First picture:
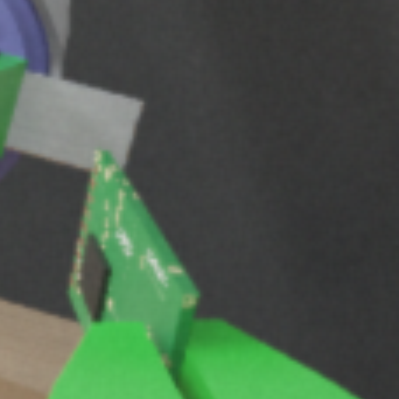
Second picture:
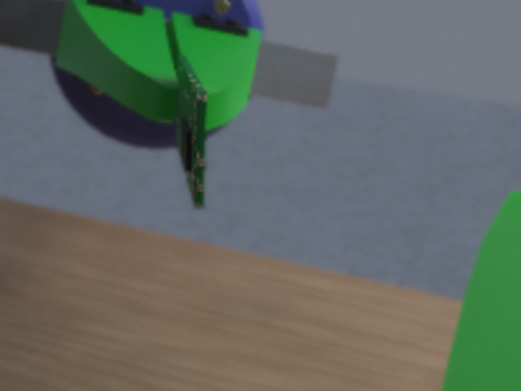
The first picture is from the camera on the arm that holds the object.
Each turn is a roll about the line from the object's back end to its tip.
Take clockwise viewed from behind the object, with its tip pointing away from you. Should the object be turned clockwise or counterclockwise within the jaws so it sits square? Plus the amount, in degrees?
Counterclockwise, 10 deg

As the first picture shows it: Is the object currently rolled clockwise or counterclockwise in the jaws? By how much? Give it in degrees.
Clockwise, 10 deg

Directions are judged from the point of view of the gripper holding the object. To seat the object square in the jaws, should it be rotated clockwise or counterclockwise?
Counterclockwise
